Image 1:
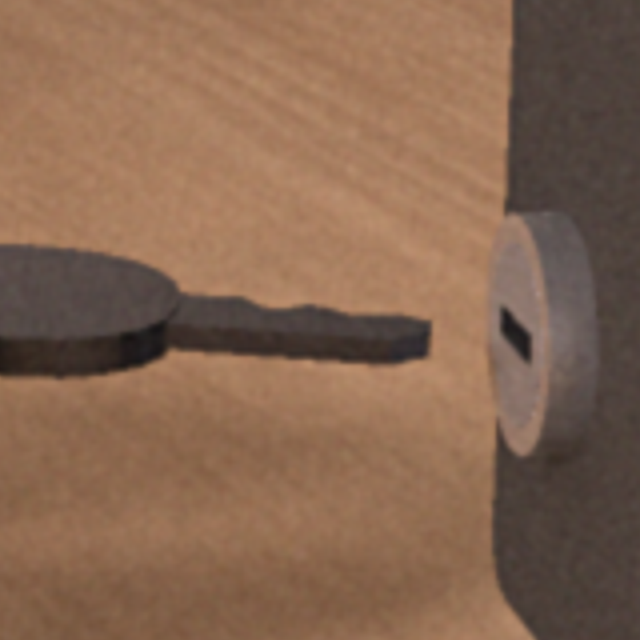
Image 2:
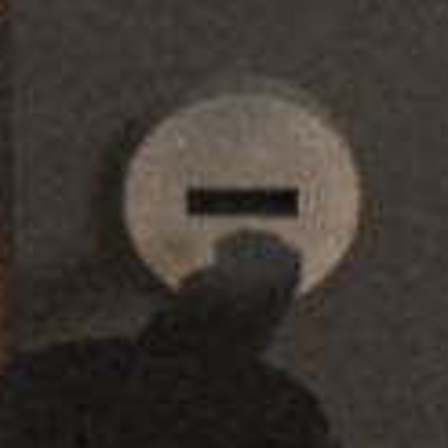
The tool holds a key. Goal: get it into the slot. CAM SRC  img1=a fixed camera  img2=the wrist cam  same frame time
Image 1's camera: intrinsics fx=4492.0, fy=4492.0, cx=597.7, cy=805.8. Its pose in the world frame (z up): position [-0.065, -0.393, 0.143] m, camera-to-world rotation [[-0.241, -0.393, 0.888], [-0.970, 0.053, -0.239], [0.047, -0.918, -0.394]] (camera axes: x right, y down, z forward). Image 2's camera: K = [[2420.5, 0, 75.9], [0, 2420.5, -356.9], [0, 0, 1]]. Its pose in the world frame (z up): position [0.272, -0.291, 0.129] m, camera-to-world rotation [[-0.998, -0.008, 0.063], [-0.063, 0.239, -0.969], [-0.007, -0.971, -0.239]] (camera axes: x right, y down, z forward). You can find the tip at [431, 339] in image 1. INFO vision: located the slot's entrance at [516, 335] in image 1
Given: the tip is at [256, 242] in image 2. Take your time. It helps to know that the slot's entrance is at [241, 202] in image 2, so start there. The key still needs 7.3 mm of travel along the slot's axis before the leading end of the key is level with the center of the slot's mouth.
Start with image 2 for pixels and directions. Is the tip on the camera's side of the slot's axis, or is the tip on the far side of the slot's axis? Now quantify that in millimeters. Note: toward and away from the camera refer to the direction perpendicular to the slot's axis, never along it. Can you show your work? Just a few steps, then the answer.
Image 2: tip at [256, 242], slot at [241, 202]
Image 1: tip at [431, 339], slot at [516, 335]
Let g be the gap along the axis, d the offset away from image 2's camera, and s the offset to the right in image 2
s ≈ 0.9 mm
In image 2 it looks 3.2 mm out along the axis: 0.45 g + 0.89 d = 3.2
In image 1 it looks 6.8 mm out along the axis: 0.96 g + 0.06 d - 0.26 s = 6.8
Solving: g = 7.3 mm, d = -0.1 mm
Final answer: 0.1 mm to the camera's side

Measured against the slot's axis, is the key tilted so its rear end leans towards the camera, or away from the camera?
towards

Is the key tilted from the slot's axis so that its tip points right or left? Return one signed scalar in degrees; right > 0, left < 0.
17

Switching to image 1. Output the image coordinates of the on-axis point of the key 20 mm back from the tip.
[180, 320]

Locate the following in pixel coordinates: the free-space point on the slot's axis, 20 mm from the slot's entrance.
[272, 345]

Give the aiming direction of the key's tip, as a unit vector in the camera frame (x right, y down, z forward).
[1.00, 0.07, 0.02]

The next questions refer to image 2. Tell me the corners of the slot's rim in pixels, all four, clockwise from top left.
[185, 186], [298, 187], [298, 217], [184, 217]

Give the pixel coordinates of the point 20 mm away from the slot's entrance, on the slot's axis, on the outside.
[253, 326]

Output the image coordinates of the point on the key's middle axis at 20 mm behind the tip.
[189, 362]

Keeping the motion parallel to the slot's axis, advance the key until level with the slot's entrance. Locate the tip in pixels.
[252, 199]

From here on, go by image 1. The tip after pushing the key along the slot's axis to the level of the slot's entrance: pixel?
[519, 335]

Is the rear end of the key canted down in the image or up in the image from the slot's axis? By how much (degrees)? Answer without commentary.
7° up
